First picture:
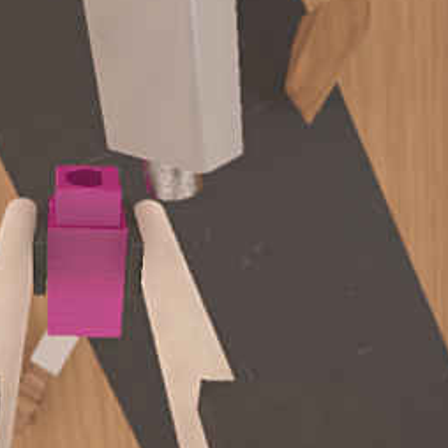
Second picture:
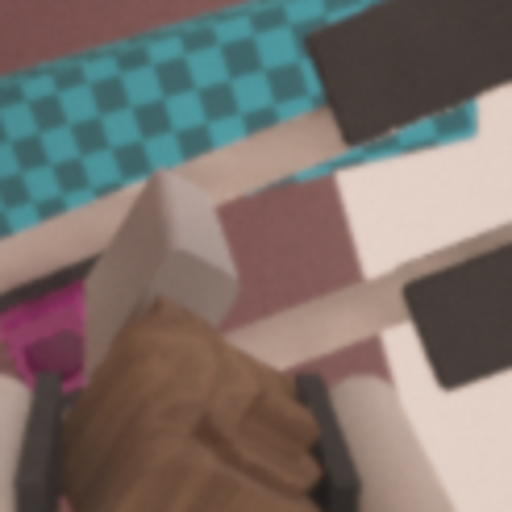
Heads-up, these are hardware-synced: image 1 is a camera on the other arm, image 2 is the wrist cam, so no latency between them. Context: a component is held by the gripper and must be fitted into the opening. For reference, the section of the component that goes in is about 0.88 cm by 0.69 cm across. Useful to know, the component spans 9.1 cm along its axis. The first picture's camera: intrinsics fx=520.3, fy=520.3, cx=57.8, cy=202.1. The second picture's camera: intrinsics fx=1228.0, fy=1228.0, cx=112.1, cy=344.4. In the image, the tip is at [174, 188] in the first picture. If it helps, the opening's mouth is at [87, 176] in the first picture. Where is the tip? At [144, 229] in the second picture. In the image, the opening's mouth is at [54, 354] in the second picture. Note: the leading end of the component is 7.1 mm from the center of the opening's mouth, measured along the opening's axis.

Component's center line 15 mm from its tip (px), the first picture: [164, 97]
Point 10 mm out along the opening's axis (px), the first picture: [89, 129]
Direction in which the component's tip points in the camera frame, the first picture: [0.20, 0.88, 0.43]
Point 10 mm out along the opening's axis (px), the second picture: [45, 370]
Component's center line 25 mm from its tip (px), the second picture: [154, 293]
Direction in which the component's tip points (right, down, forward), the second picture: [-0.02, -0.41, 0.91]
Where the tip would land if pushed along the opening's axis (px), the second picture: [147, 222]
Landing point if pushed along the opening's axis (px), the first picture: [170, 227]
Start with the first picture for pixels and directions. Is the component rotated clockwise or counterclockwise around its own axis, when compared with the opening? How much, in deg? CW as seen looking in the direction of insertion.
36° counterclockwise
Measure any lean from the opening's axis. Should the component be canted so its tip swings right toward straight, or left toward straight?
Left
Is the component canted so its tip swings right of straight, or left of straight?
Right
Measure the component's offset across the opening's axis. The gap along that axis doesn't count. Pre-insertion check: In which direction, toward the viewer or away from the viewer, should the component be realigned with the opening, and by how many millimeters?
Away from the viewer, 19 mm
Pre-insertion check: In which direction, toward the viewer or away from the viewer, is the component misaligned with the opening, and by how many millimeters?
Toward the viewer, 19 mm
